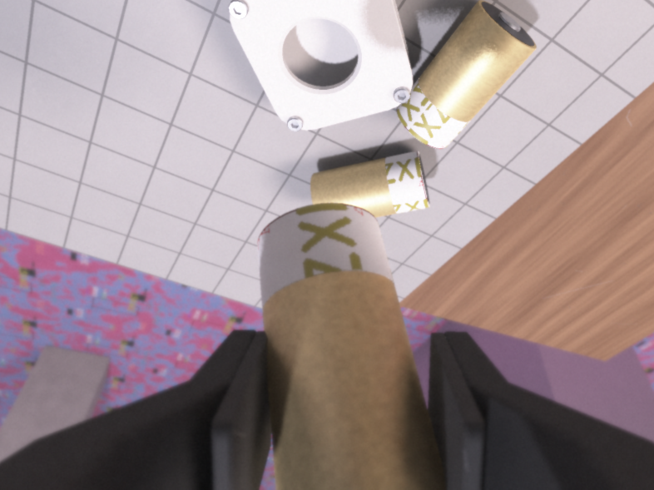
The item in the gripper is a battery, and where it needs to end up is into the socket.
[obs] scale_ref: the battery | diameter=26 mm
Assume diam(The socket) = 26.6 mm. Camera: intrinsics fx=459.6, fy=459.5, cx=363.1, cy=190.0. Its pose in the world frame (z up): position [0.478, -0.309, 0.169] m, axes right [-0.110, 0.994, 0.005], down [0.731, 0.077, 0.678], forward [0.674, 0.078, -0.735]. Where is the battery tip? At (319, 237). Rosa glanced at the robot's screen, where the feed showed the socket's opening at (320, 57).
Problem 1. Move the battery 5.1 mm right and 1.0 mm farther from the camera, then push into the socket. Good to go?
Not yet. That move goes the wrong way. Tilt the battery's tail end 12.7° left and 8.5° closer to the camera, pivoting on its tip. Move the battery 5.1 mm left and 1.0 mm farther from the camera. Then slide it straight in.

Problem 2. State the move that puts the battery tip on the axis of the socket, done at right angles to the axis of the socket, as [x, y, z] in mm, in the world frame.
[0.8, -5.1, 0.0]

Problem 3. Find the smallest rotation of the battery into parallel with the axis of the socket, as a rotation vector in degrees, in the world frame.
[12, -9, 0]

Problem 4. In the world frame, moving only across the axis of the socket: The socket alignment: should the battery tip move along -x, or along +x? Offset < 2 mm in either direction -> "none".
none

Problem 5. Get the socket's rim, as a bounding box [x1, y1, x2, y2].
[281, 20, 358, 91]

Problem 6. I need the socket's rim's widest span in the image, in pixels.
77

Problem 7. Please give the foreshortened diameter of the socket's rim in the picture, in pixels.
70

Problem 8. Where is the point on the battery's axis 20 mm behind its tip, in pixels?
(334, 327)

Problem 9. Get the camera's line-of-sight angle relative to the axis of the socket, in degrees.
27.0

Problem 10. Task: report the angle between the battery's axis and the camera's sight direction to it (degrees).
58.6

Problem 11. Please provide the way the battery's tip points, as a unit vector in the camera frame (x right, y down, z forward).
[-0.20, -0.78, 0.59]

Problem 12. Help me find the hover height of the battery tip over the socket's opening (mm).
82.9

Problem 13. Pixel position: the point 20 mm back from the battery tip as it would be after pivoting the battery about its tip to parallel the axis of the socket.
(312, 320)

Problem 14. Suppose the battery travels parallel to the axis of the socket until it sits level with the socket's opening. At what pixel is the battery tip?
(335, 57)
